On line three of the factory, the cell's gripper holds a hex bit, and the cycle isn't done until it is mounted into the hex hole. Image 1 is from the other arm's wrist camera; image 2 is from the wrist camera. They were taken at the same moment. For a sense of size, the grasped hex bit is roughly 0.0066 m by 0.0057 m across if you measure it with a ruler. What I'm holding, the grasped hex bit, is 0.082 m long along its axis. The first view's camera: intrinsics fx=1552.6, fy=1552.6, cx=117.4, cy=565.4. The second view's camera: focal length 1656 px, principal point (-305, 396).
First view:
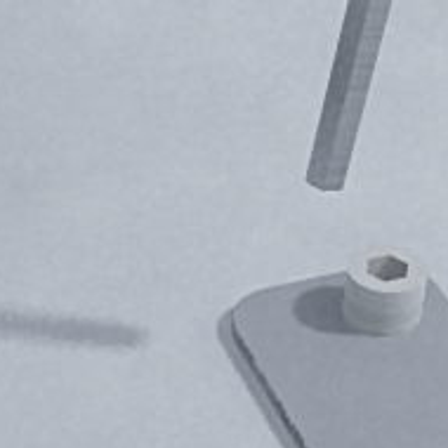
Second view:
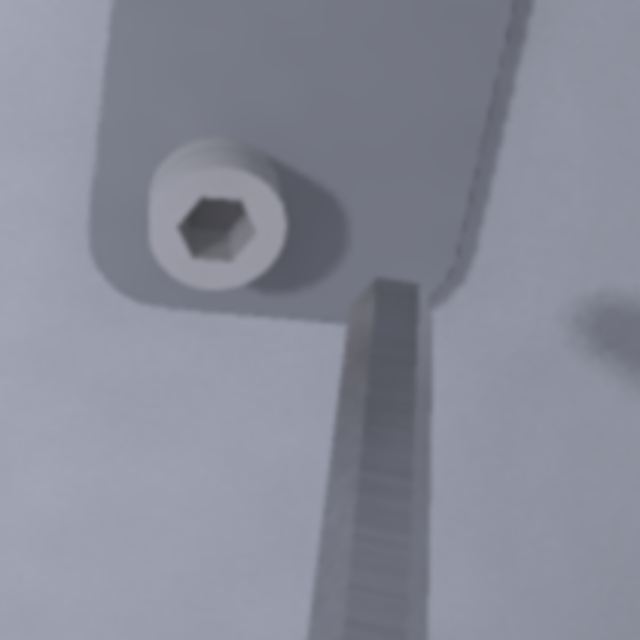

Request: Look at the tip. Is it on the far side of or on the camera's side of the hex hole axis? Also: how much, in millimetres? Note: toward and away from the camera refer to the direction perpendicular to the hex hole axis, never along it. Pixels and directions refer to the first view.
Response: 7.8 mm to the camera's side
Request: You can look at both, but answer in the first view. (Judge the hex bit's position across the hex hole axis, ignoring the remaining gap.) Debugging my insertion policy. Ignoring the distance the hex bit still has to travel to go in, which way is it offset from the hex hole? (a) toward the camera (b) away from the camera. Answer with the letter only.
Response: a
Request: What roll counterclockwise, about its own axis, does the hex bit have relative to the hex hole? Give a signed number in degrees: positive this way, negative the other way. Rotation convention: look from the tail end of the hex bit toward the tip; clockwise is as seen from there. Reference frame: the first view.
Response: -1
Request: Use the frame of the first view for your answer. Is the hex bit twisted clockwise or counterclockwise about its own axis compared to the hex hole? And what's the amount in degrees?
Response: 1° clockwise
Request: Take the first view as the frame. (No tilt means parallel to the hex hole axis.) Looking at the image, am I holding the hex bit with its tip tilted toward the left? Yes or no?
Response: Yes
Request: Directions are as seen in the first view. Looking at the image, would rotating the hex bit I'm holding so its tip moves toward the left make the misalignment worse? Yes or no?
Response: Yes
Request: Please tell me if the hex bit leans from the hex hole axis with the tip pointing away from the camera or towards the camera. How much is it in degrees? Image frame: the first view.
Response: 3° towards
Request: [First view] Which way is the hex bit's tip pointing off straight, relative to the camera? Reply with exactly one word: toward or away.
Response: toward
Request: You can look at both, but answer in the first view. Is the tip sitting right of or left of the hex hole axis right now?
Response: Left
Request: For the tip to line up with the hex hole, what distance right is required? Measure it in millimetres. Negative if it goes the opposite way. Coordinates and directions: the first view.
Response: 10.9
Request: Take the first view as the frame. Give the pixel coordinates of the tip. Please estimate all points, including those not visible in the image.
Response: (324, 182)
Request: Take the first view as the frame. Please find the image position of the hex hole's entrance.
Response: (387, 268)
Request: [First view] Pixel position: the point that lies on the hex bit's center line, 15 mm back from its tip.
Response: (347, 89)
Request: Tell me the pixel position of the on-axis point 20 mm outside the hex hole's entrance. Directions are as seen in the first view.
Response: (401, 158)
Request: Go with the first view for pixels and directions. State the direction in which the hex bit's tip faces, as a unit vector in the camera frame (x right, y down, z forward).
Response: [-0.13, 0.70, 0.71]
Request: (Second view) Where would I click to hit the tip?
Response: (391, 310)
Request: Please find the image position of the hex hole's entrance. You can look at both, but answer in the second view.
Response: (216, 229)
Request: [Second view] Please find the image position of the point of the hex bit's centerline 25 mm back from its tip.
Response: (381, 441)
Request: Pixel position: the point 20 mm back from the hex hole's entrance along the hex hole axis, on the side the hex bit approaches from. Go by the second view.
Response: (224, 315)
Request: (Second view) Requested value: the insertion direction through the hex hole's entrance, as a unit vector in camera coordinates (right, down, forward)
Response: [0.24, -0.46, 0.86]
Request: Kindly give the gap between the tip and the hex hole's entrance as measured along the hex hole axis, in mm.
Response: 19.9
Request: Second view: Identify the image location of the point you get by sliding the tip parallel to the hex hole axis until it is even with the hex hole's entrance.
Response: (365, 223)
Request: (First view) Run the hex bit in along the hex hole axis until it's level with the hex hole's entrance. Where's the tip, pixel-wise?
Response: (314, 291)
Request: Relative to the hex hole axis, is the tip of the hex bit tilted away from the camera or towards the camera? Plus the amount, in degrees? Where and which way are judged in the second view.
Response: 4° away
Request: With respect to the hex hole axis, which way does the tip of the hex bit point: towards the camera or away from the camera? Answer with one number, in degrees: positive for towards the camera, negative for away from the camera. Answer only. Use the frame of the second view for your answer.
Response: -4
